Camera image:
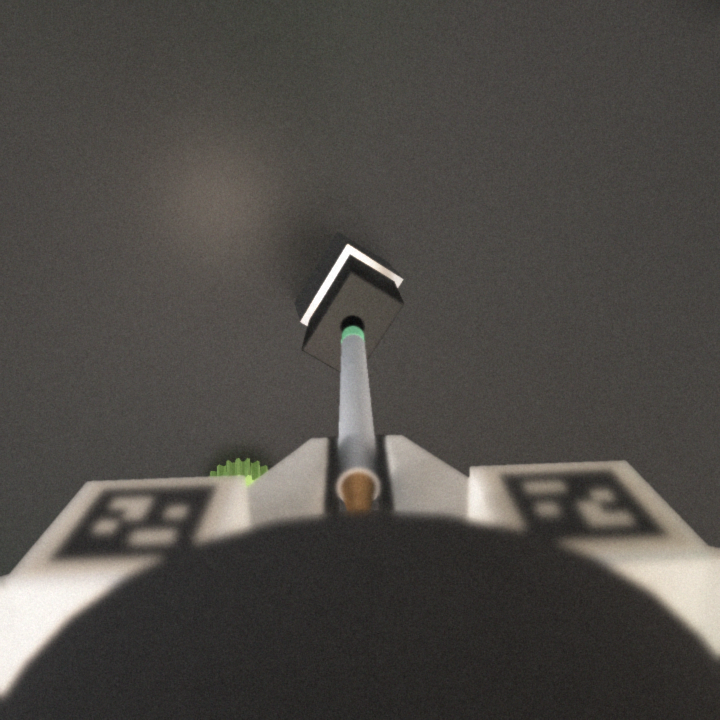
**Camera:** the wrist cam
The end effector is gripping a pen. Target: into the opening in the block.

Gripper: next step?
It's lined up and straight, so push it straight in.

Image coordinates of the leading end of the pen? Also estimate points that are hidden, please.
(352, 335)

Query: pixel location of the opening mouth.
(352, 327)

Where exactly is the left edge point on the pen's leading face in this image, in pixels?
(344, 335)

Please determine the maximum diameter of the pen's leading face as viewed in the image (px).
16 px

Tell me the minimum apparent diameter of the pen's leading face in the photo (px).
15 px

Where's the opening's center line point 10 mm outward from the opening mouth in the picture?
(352, 334)

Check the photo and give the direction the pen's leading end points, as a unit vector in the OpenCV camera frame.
[-0.02, -0.30, 0.95]

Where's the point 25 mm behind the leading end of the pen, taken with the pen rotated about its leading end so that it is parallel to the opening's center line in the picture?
(353, 358)

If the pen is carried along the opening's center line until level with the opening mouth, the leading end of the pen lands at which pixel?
(352, 327)
